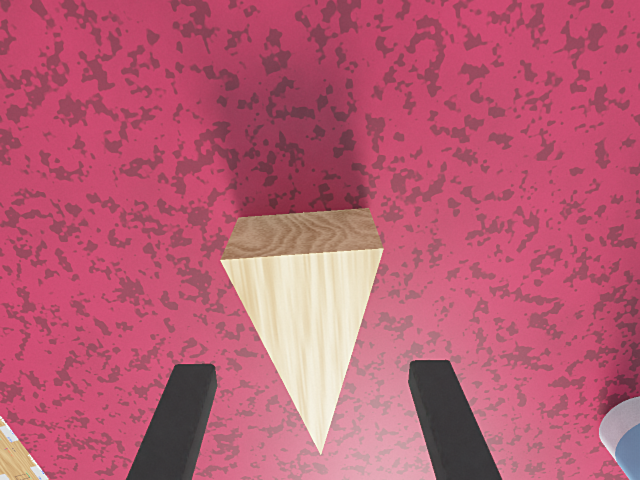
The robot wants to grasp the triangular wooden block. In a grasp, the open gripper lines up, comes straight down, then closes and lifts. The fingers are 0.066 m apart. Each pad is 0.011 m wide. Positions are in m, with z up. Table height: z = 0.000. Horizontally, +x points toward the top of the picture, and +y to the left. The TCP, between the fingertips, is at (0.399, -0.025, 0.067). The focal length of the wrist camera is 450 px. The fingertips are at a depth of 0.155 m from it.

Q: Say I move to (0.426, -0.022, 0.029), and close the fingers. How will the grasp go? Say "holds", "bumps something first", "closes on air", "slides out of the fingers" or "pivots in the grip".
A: holds

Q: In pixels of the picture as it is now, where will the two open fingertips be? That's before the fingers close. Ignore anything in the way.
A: (221, 255) and (387, 253)
